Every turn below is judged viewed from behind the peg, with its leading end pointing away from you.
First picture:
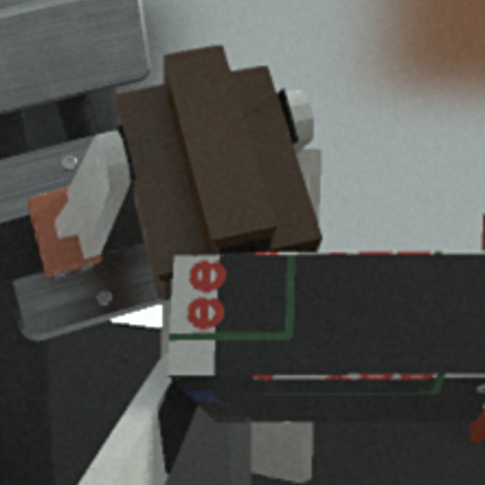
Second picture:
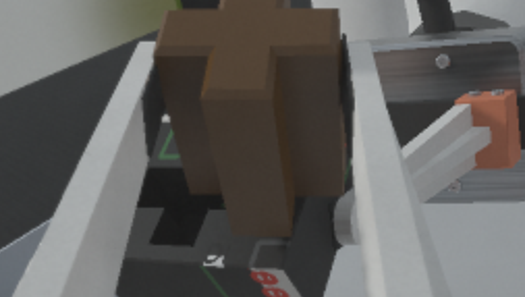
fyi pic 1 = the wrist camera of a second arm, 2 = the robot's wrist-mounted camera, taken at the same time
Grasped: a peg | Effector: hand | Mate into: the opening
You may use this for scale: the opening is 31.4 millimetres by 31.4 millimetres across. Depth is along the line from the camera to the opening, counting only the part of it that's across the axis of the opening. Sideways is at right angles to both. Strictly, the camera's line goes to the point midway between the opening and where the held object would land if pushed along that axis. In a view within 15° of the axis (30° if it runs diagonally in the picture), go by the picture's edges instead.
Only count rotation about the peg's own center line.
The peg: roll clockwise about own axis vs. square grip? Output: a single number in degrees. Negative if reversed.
4
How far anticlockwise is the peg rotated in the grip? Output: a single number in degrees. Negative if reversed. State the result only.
-4
